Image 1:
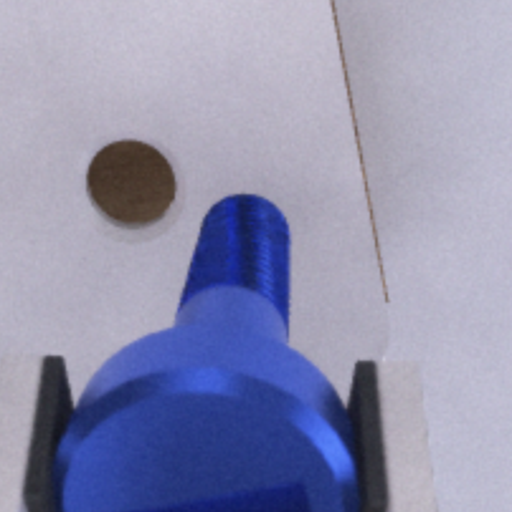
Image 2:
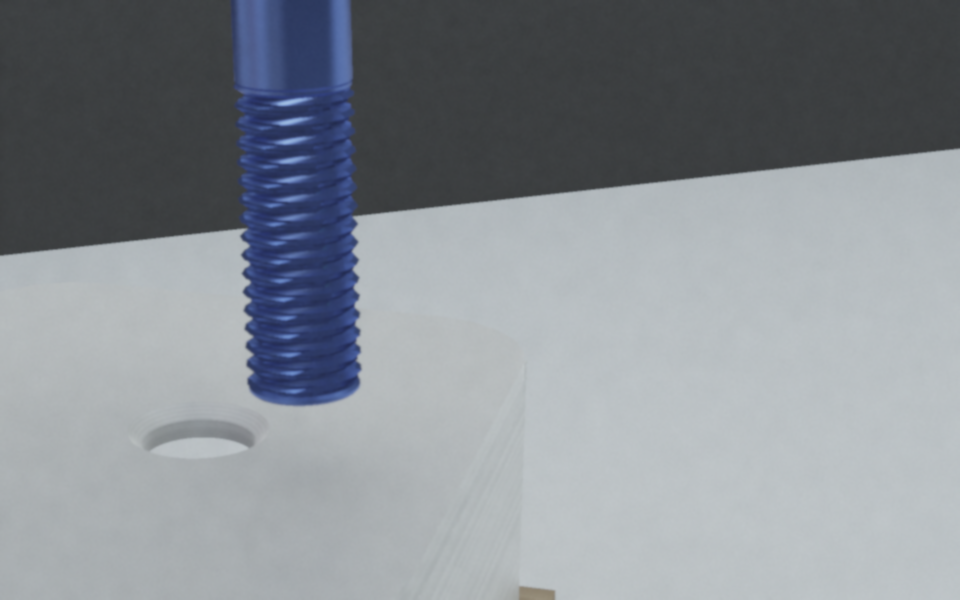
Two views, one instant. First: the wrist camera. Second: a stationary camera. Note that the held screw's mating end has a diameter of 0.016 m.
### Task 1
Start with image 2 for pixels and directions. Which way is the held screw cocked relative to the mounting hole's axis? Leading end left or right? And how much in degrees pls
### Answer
2 deg right
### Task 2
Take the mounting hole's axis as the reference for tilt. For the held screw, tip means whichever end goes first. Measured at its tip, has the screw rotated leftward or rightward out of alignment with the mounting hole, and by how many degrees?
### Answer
Rightward, 2°
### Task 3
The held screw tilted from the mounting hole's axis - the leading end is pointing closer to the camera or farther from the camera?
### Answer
closer
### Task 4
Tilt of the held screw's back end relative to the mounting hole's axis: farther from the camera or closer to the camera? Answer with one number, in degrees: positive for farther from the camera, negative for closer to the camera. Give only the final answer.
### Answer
+4
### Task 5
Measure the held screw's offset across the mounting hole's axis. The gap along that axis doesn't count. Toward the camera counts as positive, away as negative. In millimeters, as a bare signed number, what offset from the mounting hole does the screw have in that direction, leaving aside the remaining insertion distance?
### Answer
15.0
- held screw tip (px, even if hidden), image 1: [245, 237]
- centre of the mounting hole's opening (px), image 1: [129, 189]
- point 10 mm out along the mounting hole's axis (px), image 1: [124, 207]
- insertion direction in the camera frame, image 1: [0.02, -0.57, 0.82]
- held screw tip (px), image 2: [304, 388]
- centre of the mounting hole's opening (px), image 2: [198, 429]
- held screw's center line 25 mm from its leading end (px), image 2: [298, 211]
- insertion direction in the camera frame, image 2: [-0.02, 0.94, 0.34]
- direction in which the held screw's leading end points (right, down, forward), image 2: [0.01, 0.96, 0.29]
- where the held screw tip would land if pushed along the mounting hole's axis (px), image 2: [305, 470]
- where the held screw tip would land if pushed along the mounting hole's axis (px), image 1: [244, 213]
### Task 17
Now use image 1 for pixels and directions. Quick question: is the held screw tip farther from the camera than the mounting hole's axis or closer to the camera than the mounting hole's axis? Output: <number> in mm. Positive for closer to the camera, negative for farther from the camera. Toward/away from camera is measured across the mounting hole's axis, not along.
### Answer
-1.2
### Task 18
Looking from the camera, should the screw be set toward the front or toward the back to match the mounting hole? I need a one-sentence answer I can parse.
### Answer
It should be set toward the front.
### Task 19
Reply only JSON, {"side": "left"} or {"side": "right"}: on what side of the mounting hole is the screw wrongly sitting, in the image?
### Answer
{"side": "right"}
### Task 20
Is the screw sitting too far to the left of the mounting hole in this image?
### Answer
No
